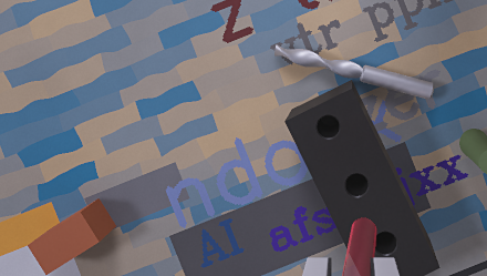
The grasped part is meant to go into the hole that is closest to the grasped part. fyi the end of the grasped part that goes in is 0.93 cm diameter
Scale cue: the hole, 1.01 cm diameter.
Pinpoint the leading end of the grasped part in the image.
(364, 228)

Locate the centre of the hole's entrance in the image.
(356, 185)

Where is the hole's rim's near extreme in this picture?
(356, 174)

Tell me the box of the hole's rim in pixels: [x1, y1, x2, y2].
[345, 174, 368, 196]

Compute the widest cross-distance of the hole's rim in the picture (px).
22 px

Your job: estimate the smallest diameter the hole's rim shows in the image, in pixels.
22 px

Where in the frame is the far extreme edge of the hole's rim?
(357, 196)

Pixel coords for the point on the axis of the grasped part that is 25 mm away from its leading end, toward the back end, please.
(358, 270)

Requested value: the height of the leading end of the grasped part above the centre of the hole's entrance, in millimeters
43 mm

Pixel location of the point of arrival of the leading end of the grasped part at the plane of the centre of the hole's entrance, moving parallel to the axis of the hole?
(361, 185)

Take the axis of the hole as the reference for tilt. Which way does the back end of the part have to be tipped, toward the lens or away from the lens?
Toward the lens

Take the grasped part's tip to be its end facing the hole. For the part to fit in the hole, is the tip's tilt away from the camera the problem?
No

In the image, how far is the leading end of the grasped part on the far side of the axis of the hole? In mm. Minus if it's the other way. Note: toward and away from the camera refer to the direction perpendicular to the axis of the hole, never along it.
0

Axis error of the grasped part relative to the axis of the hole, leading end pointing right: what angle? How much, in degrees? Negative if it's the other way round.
+6.1

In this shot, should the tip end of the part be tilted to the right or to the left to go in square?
It should be tilted to the left.
